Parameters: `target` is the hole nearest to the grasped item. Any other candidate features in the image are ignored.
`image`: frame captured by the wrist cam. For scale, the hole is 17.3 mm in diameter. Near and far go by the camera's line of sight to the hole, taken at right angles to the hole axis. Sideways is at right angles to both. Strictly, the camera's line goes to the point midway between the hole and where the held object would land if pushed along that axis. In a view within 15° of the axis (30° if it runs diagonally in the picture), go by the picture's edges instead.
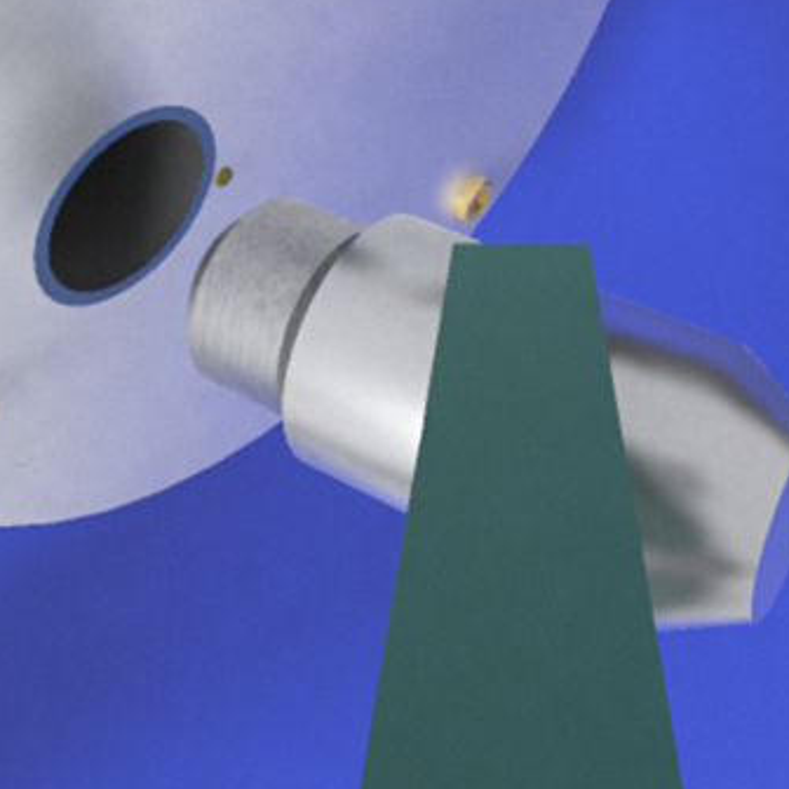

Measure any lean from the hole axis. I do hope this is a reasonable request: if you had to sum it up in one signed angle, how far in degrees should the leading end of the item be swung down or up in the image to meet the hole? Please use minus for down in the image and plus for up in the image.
+11°
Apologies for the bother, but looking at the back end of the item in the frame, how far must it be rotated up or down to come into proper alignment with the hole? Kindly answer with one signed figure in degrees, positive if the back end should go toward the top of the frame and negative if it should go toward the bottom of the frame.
-11°
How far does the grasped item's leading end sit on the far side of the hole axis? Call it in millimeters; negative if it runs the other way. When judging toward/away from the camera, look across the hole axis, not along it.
3.8
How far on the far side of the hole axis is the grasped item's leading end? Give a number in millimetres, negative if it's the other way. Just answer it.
3.8
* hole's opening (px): [129, 206]
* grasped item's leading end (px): [233, 279]
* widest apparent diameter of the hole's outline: 204 px
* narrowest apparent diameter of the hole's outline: 112 px
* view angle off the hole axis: 55°
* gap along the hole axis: 10.8 mm
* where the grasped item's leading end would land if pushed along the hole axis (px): [150, 217]
